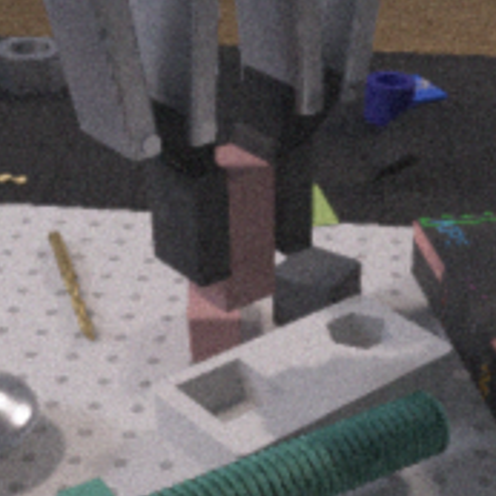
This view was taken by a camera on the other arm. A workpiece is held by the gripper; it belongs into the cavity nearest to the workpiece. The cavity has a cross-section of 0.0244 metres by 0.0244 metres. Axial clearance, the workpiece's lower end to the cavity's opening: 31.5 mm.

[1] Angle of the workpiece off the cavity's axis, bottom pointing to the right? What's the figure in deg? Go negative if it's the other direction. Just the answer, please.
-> 0
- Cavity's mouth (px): (231, 389)
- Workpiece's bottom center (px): (231, 293)
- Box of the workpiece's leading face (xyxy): [191, 273, 272, 314]
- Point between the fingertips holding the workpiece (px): (234, 251)
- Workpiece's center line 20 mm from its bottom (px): (228, 225)
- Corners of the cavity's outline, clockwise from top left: (173, 386), (238, 357), (288, 392), (223, 424)
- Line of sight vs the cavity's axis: 55 deg
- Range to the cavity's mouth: 30.7 cm
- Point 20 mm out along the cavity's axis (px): (227, 331)
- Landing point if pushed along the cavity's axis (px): (236, 386)
